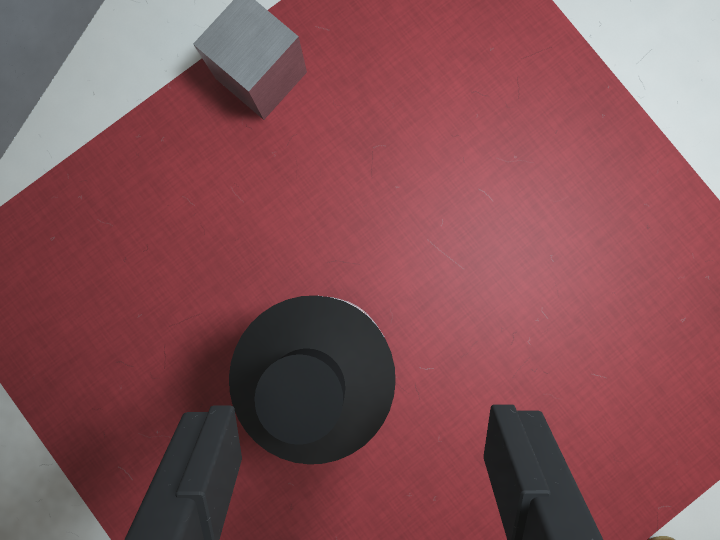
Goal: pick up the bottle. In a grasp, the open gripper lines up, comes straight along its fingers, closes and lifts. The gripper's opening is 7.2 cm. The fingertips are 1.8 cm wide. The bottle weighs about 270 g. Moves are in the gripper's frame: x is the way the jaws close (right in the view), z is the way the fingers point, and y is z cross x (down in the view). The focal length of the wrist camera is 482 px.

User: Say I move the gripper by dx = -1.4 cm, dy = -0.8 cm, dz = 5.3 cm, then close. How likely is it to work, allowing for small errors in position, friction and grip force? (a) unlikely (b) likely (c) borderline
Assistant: c

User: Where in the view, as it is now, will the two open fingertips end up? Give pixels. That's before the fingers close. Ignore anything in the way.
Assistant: (231, 314) and (420, 313)

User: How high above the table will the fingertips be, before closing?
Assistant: 10.7 cm

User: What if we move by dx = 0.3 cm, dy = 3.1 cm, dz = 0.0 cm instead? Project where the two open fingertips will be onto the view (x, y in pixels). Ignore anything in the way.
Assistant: (260, 506) and (485, 505)
